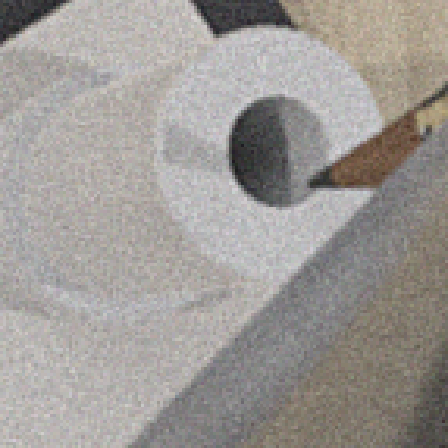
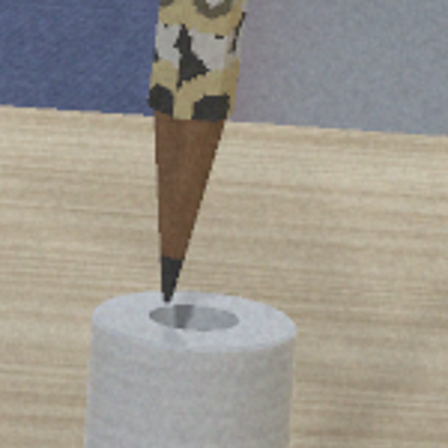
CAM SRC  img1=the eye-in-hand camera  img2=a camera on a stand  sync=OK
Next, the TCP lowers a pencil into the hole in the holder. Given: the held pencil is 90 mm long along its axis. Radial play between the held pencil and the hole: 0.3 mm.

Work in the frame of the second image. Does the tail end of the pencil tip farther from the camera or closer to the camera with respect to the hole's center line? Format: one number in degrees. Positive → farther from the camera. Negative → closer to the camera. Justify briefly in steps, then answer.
If it were straight, the pencil would be seen about 75° from end-on
It's seen about 70° from end-on
Its tail end leans 75 - 70 = 5° closer to the camera, so its leading end points farther from the camera
=> -5

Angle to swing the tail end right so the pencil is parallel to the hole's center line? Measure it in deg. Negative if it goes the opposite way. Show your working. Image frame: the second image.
Leading end at [166, 301]
20 mm back along its center line: [190, 111]
If it were straight, that would be at [178, 107]
The difference has a component of 12.5 px right
At about 9.74 px/mm, that's 12.5 / 9.74 = 1.3 mm
Its tail end leans asin(1.3 / 20) = 4° that way, so its leading end points left
=> -4

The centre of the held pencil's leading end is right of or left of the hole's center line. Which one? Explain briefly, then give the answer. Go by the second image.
Leading end at [166, 301], hole at [194, 317]
Gap along the axis ≈ 2.0 mm
Pushed straight in, it lands at [165, 320]
Its miss has a component of 28.4 px left
Scale that way ≈ 9.68 px/mm
Offset = 28.4 / 9.68 = 2.9 mm
=> Left

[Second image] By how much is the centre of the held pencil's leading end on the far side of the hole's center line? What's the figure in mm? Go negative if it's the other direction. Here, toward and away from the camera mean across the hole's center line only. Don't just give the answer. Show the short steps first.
The second image: leading end at [166, 301], hole at [194, 317]
The first image: leading end at [311, 183], hole at [279, 151]
Let g be the gap along the axis, d the offset away from the second image's camera, and s the offset to the right in the second image
s ≈ -2.9 mm
In the second image it looks 1.4 mm out along the axis: 0.96 g + 0.27 d = 1.4
In the first image it looks 1.8 mm out along the axis: 0.47 g - 0.86 d + 0.2 s = 1.8
Solving: g = 1.9 mm, d = -1.7 mm
=> -1.7
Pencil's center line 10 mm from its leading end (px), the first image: [381, 161]
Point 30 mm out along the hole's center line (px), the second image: [211, 28]
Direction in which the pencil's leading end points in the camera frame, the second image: [-0.12, 0.99, 0.07]
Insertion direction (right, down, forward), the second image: [-0.06, 1.00, -0.01]
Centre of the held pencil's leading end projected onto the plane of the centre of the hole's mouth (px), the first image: [299, 186]

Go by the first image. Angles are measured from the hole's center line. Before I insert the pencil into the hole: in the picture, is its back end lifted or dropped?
Lifted

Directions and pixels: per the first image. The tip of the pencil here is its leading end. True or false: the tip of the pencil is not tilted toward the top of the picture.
True

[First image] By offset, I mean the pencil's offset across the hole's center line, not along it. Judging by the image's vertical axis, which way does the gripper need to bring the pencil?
Up
